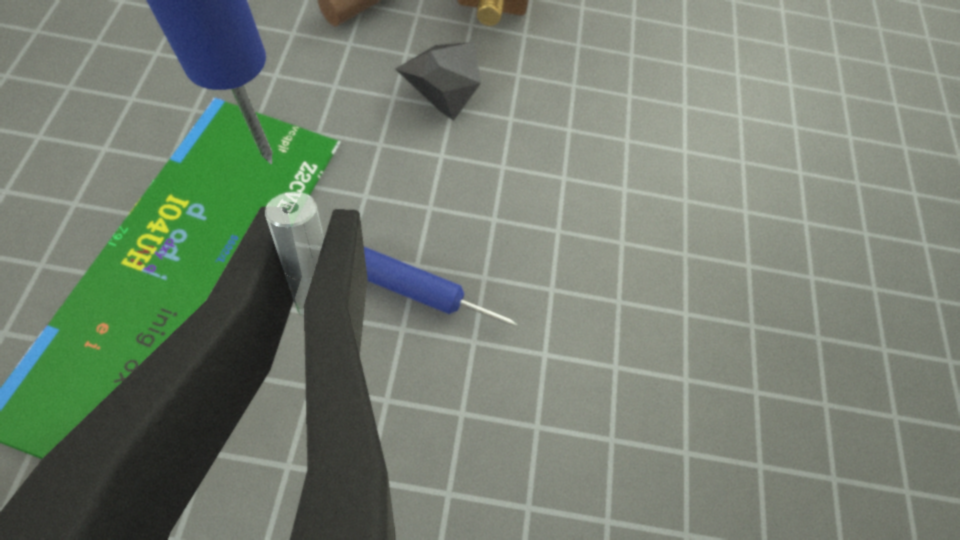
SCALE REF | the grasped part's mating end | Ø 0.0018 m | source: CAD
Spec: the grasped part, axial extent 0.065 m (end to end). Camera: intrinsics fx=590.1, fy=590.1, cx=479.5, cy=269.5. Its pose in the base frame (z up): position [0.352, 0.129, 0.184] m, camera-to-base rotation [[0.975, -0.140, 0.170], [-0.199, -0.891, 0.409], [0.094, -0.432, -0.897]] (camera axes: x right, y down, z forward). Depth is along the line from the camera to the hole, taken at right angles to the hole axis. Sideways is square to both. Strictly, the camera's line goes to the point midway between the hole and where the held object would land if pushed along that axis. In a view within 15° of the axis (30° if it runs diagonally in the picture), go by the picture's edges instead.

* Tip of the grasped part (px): (271, 163)
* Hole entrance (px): (290, 207)
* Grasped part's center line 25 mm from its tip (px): (216, 40)
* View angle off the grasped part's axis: 40 deg
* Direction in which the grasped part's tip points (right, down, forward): [-0.05, 0.45, 0.89]
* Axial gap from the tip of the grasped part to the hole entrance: 11.8 mm
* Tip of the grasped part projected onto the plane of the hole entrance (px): (286, 215)

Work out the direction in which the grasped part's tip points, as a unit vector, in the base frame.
[0.04, -0.02, -1.00]

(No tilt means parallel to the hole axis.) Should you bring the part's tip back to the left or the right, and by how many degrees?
The left, 5°

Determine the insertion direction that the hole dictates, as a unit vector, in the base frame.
[0.00, -0.25, -0.97]

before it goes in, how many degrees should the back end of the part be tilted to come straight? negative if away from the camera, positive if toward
-12°

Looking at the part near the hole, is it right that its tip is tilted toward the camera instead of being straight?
No

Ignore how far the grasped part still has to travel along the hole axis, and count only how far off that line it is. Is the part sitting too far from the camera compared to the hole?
No

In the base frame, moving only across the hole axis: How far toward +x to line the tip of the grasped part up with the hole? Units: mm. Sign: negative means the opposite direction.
0.7
